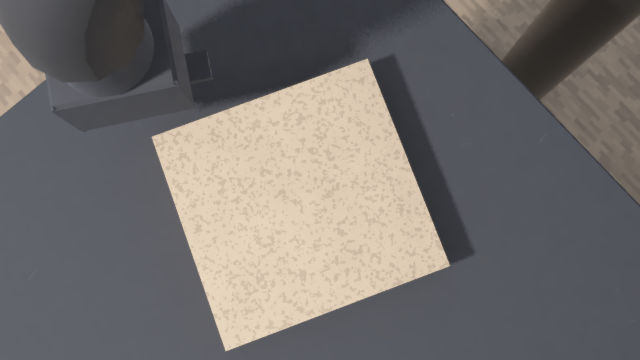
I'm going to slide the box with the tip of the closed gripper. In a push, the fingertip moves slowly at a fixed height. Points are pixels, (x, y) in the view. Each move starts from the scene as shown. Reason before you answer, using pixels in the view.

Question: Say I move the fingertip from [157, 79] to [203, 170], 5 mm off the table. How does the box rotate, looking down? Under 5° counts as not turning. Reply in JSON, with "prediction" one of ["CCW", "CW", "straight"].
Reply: Center of mass: [299, 202]
Looking along the push, its line passes 49 mm right of the center of mass.
Pushing on the right turns it counterclockwise.
Answer: {"prediction": "CCW"}

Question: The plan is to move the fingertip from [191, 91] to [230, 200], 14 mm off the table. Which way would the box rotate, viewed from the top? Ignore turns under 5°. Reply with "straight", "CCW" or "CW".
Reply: Center of mass: [299, 202]
Looking along the push, its line passes 43 mm right of the center of mass.
Pushing on the right turns it counterclockwise.
Answer: CCW

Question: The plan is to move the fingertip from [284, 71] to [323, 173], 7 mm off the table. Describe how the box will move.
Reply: Center of mass: [299, 202]
Looking along the push, its line passes 23 mm left of the center of mass.
Pushing on the left turns it clockwise.
Answer: It slides, and turns clockwise by about 15° (seen from above).

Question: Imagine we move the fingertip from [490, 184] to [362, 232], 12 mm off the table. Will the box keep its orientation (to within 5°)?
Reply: Center of mass: [299, 202]
Looking along the push, its line passes 34 mm left of the center of mass.
Pushing on the left turns it clockwise.
Answer: No.

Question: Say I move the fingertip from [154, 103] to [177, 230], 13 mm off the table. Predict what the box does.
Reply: Center of mass: [299, 202]
Looking along the push, its line passes 85 mm right of the center of mass.
Pushing on the right turns it counterclockwise.
Answer: It slides, and turns counterclockwise by about 30° (seen from above).

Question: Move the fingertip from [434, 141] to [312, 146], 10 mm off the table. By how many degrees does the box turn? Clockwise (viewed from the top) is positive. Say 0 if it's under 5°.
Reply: Center of mass: [299, 202]
Looking along the push, its line passes 39 mm right of the center of mass.
Pushing on the right turns it counterclockwise.
Answer: -18
